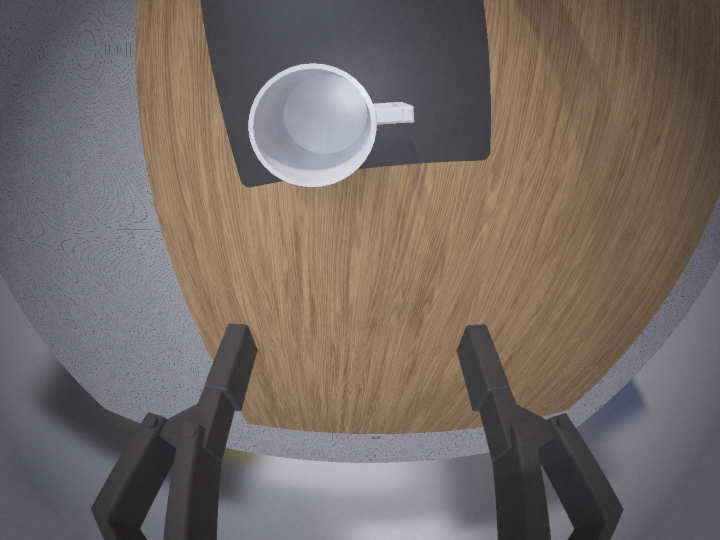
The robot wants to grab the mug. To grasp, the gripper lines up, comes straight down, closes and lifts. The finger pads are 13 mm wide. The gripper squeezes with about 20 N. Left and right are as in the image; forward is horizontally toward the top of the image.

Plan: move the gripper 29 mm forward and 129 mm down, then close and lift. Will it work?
No.
